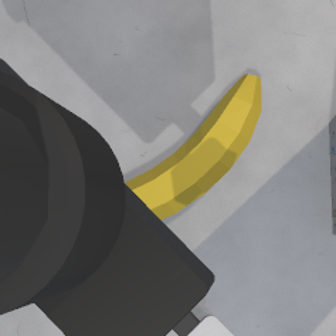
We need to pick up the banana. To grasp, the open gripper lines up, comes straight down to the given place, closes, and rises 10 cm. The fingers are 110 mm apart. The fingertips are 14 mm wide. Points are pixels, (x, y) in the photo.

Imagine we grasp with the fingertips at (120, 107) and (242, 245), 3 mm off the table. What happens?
It's held firmly, and lifts cleanly.
